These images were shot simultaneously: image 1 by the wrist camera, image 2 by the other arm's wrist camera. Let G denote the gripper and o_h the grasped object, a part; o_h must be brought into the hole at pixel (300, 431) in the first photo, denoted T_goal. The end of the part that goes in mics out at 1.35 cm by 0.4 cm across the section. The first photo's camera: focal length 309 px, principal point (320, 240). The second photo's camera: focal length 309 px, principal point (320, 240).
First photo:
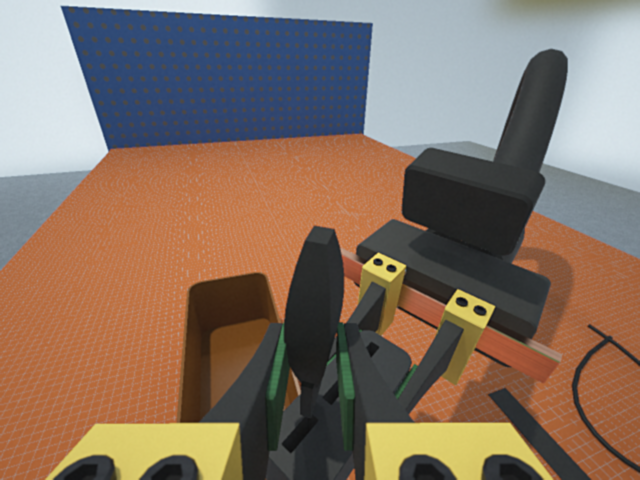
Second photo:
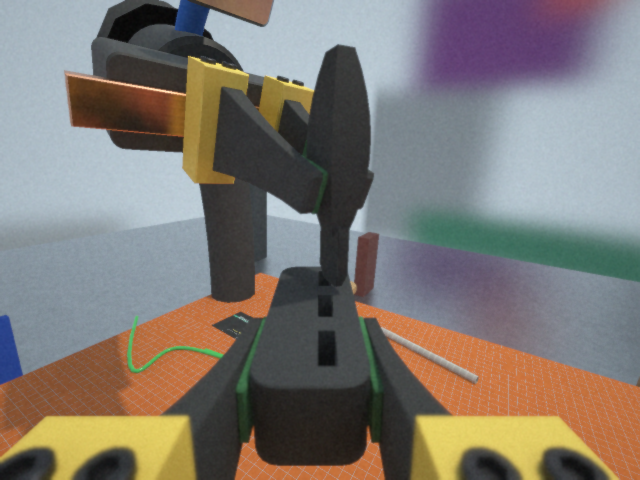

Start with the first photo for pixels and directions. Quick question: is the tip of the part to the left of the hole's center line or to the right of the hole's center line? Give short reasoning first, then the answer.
Tip at (310, 405), hole at (300, 431)
Gap along the axis ≈ 2.1 mm
Pushed straight in, it lands at (310, 408)
Its miss has a component of 8.4 px to the right
Scale that way ≈ 2.87 px/mm
Offset = 8.4 / 2.87 = 2.9 mm
Answer: Right
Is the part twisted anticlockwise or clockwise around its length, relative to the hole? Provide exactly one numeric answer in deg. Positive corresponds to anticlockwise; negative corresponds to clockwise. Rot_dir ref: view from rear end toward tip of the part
24
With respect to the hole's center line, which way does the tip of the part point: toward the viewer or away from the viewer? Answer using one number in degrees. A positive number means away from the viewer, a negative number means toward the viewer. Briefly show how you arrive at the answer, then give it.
If it were straight, the part would be seen about 30° from end-on
It's seen about 31° from end-on
Its rear end leans 31 - 30 = 1° away from the viewer, so its tip points toward the viewer
Answer: -1
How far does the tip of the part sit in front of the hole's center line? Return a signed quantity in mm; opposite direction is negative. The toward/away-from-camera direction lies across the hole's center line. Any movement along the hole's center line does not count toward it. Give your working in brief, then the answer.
The first photo: tip at (310, 405), hole at (300, 431)
The second photo: tip at (332, 281), hole at (324, 278)
Let g be the gap along the axis, d the offset away from the first photo's camera, and s the offset to the right in the first photo
s ≈ 2.9 mm
In the first photo it looks 8.0 mm out along the axis: 0.44 g + 0.9 d - 0.02 s = 8.0
In the second photo it looks -1.1 mm out along the axis: 0.92 g - 0.3 d - 0.25 s = -1.1
Solving: g = 2.2 mm, d = 7.9 mm
Answer: -7.9
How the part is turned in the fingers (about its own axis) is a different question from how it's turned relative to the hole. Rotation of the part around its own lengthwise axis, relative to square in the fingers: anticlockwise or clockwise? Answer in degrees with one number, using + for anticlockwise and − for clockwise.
-15
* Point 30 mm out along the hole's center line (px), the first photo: (303, 377)
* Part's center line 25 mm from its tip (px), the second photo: (334, 209)
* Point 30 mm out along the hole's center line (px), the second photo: (324, 197)
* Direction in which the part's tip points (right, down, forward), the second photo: [-0.02, 0.96, 0.28]
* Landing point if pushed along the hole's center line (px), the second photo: (332, 287)
